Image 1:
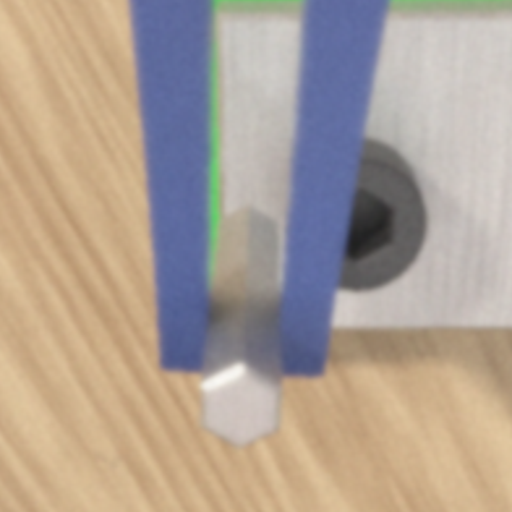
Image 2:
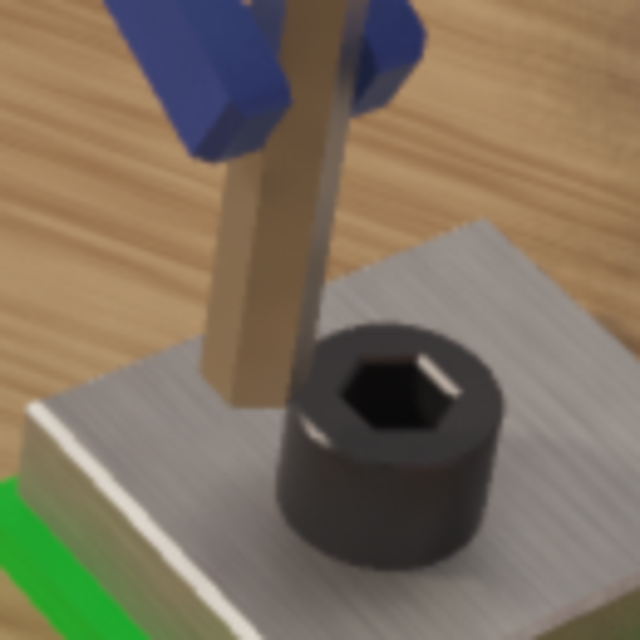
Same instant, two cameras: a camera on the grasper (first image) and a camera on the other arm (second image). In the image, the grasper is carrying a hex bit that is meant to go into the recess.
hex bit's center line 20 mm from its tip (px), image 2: [281, 189]
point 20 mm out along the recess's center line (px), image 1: [369, 279]
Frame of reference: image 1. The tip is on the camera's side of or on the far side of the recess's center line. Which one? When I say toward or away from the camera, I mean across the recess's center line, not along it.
camera's side
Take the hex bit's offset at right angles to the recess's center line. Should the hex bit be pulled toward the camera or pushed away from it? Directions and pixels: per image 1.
pushed
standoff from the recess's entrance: 7.5 mm
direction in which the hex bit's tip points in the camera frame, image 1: [0.02, -0.55, 0.84]
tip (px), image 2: [253, 379]
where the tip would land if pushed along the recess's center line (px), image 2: [243, 447]
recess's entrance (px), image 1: [359, 228]
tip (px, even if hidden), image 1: [247, 237]
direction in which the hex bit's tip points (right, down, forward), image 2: [-0.15, 0.80, 0.58]
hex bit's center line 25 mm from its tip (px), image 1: [244, 307]
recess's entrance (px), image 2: [397, 392]
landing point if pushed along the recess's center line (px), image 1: [248, 219]
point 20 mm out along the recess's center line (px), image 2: [429, 209]
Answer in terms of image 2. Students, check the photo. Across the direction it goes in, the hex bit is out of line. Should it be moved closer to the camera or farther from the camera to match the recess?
Farther
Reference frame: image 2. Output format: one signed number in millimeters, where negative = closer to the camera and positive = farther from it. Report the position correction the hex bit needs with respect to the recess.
9.3
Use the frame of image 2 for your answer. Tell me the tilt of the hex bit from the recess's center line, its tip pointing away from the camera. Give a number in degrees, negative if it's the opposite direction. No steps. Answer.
0
